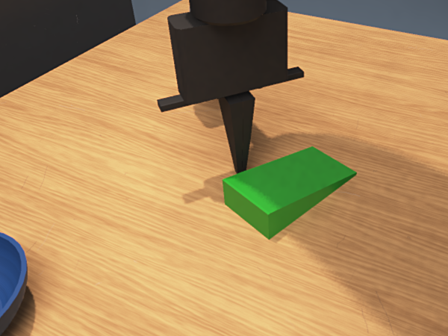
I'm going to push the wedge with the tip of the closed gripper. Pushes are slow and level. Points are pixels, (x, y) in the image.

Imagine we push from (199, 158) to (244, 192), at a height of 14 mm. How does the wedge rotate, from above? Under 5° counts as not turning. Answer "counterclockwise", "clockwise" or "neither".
counterclockwise
